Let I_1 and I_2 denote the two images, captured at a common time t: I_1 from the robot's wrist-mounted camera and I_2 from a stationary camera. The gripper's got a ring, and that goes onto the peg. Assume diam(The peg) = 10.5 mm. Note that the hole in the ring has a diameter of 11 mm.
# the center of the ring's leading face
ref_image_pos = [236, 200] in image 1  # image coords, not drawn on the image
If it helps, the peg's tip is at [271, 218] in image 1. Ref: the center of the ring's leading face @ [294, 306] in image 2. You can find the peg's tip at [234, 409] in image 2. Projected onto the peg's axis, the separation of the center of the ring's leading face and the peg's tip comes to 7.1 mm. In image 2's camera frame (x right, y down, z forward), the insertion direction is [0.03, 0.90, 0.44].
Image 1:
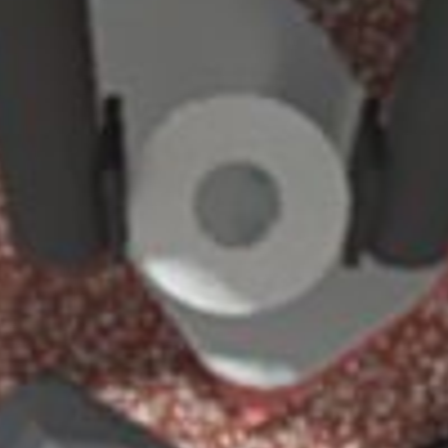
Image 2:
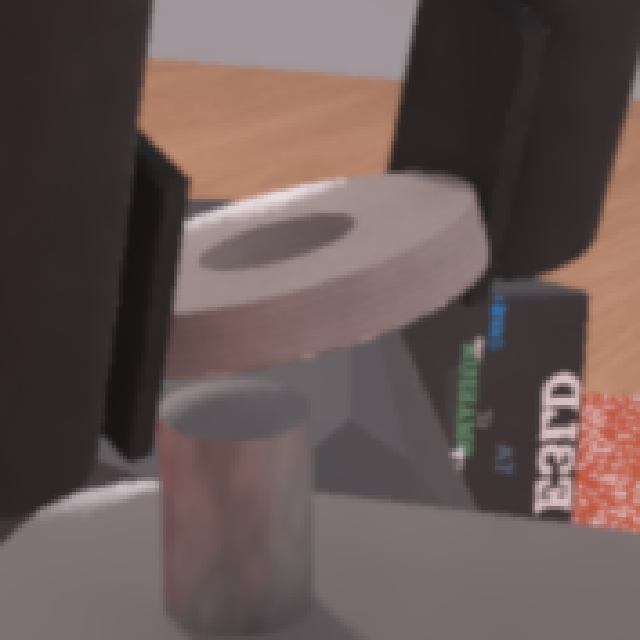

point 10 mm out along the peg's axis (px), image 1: [266, 210]
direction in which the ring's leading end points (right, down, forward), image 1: [0.00, -0.39, 0.92]
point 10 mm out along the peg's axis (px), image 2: [231, 273]
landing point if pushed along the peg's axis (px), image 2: [295, 402]
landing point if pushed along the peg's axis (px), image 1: [241, 206]
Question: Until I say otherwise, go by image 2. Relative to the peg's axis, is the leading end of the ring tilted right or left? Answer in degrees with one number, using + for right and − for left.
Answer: +14
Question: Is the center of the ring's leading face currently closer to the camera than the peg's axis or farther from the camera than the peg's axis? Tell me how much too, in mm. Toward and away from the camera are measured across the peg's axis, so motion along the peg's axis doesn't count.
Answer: 1.1 mm farther
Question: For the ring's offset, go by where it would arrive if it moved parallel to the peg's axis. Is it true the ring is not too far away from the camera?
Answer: No
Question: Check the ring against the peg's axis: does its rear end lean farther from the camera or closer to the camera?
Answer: farther
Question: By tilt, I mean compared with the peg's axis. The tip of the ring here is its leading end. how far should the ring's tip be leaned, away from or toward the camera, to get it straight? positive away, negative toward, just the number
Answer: +7°
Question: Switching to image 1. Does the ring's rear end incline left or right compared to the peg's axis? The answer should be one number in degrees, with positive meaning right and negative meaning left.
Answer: +7
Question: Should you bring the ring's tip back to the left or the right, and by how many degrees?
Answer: The right, 7°
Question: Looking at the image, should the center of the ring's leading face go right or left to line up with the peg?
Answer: right
